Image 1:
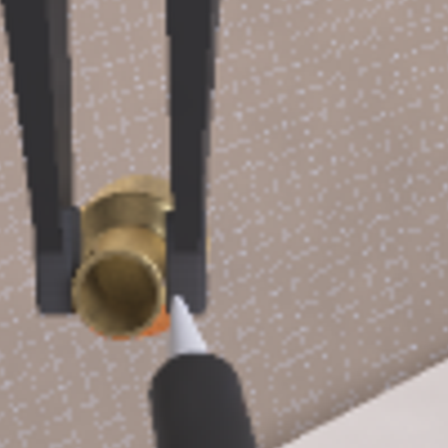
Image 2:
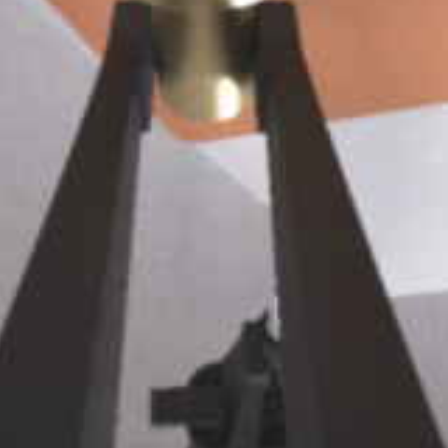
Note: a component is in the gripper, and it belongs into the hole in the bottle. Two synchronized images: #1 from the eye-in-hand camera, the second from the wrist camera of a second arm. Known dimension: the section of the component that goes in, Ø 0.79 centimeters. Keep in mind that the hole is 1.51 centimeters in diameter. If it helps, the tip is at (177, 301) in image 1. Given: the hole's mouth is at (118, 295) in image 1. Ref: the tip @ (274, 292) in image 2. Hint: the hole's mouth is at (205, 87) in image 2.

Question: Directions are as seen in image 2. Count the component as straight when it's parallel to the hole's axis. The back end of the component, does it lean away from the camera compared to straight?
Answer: Yes
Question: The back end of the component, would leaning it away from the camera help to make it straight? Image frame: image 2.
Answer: No
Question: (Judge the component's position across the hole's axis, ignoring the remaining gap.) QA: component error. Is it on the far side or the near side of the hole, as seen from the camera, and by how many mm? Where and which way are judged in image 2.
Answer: Near side, 10 mm
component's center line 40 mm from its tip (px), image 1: (204, 437)
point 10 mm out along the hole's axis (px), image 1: (113, 305)
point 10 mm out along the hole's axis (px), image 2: (206, 123)
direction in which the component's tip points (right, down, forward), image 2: [-0.16, -0.57, -0.80]
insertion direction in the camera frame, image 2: [-0.03, -0.76, -0.65]
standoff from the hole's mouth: 56 mm
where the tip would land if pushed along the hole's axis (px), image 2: (285, 126)
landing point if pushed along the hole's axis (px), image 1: (192, 242)
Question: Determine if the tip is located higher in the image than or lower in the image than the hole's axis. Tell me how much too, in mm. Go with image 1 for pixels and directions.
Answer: higher, 10 mm
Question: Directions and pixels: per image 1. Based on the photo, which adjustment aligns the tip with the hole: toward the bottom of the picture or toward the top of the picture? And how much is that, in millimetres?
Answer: down, 10 mm
